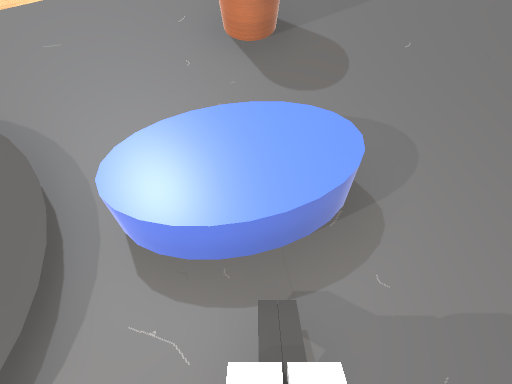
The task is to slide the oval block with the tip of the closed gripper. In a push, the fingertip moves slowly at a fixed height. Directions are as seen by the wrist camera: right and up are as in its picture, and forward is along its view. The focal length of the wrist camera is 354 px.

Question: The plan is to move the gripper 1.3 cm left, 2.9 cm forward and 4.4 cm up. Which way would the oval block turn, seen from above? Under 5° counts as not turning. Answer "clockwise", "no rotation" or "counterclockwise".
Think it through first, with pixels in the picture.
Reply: The push goes from (276, 311) to (250, 216).
In the picture, it goes mostly up.
The center of mass is at (236, 178). Projected to the push's height, it's at (237, 187).
The push's line passes through the center of mass.
Pushing up, through the center of mass, slides it with almost no turn.
Answer: no rotation
